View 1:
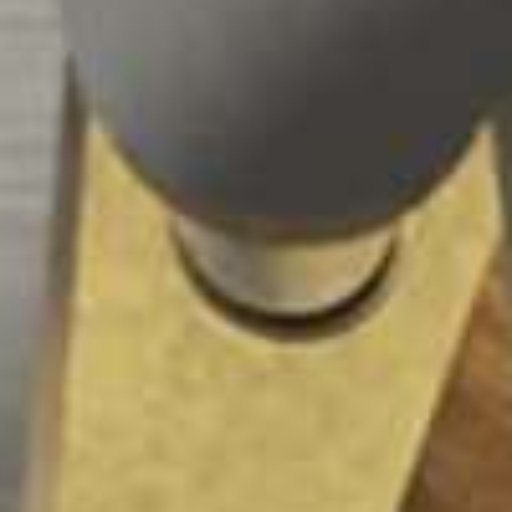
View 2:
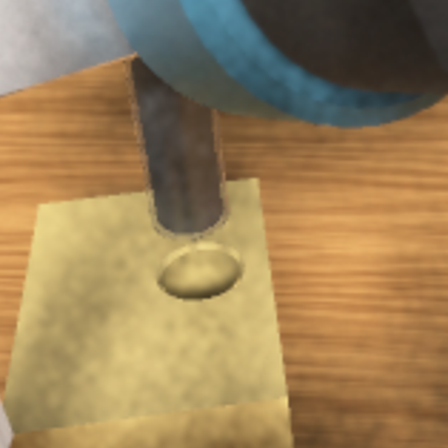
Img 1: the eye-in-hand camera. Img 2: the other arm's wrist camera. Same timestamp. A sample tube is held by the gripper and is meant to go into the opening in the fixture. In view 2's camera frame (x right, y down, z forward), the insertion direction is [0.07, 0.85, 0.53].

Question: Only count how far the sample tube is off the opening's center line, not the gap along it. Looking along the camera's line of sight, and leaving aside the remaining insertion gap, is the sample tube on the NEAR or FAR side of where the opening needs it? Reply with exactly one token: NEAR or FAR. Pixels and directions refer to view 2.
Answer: NEAR

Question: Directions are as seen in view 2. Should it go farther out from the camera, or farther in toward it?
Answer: Farther out from the camera, 0.8 mm.
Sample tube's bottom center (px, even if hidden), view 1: x=284, y=189
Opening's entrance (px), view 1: x=290, y=207
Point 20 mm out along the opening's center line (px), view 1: x=290, y=177
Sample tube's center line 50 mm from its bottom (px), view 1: x=286, y=82
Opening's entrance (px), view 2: x=200, y=270
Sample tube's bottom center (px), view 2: x=190, y=218
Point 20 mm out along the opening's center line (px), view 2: x=190, y=209
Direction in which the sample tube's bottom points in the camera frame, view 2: [0.07, 0.85, 0.53]
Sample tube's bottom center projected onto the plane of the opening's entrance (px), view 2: x=199, y=272
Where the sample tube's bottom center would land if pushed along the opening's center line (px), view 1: x=284, y=214
